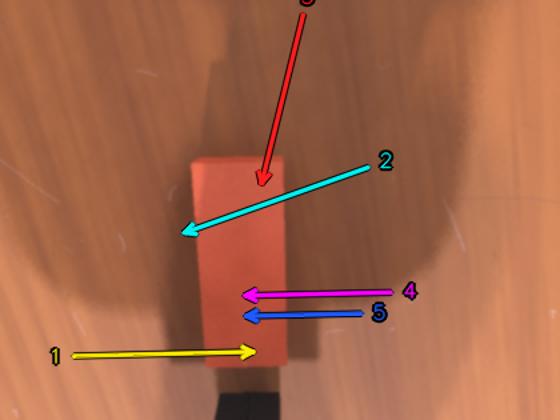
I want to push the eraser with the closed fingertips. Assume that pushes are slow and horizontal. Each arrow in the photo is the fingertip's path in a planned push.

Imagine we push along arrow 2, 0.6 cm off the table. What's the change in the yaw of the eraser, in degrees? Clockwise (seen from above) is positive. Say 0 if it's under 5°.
-54
